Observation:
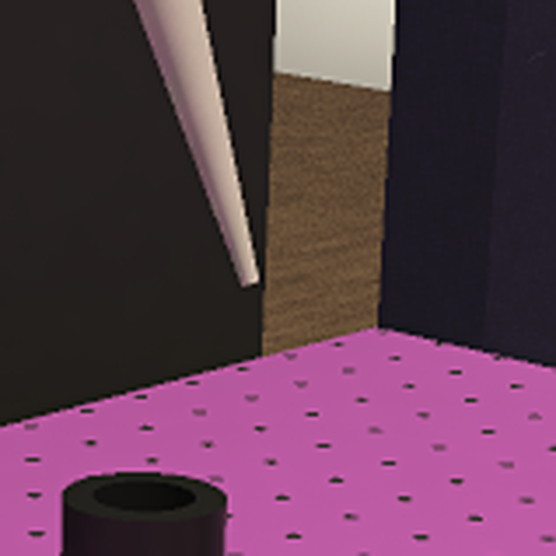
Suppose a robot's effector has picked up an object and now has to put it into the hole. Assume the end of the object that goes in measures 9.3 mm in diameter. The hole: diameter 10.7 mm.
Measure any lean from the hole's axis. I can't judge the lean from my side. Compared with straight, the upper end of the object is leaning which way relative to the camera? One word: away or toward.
away

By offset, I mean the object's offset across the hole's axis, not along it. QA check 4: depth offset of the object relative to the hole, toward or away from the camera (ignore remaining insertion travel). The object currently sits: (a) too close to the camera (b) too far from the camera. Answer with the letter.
b

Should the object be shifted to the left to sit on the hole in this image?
Yes

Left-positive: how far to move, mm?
10 mm

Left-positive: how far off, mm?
-10 mm

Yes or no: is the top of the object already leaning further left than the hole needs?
yes

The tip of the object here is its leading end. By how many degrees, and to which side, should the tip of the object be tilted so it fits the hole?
19° to the left
